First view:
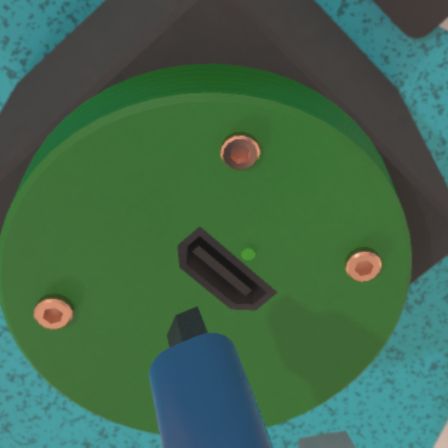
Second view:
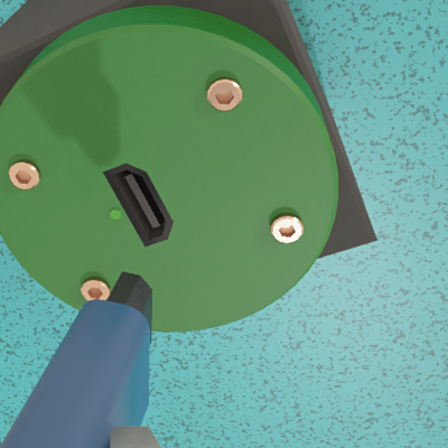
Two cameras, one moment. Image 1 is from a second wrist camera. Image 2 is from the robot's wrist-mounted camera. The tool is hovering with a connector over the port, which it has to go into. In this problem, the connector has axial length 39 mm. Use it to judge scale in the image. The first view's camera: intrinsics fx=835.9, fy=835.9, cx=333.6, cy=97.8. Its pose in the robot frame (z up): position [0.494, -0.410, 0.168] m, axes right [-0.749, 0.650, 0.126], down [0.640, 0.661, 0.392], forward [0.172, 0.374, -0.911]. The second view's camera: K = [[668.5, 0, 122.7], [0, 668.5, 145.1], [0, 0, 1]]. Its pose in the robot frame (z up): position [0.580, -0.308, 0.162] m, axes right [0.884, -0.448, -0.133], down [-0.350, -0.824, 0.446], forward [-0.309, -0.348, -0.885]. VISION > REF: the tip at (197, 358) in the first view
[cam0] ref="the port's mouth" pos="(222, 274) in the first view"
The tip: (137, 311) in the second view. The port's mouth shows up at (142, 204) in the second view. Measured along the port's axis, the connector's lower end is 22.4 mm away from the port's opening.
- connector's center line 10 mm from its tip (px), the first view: (212, 412)
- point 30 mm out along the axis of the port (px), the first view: (223, 428)
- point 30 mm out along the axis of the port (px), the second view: (117, 322)
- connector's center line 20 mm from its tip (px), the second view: (85, 420)
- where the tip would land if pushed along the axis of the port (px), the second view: (152, 226)
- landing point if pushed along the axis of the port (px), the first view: (201, 253)
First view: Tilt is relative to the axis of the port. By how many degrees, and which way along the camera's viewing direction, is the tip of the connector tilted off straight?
5° away from the camera
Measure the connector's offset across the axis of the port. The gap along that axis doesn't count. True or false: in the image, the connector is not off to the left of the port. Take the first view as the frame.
False
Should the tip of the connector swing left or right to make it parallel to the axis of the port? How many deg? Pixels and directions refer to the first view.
right, 11°
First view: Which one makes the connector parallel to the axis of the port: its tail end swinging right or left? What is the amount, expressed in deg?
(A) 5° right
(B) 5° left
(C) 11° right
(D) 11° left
D
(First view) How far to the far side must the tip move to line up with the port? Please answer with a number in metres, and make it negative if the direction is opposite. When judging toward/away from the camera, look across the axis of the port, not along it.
+0.0037
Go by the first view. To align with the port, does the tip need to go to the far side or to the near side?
far side
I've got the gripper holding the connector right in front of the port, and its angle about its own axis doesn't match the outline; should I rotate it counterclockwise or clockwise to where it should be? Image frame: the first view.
Rotate it 27° counterclockwise.
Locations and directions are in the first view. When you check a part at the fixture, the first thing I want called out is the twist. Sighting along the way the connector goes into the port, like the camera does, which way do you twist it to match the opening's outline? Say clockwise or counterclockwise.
counterclockwise
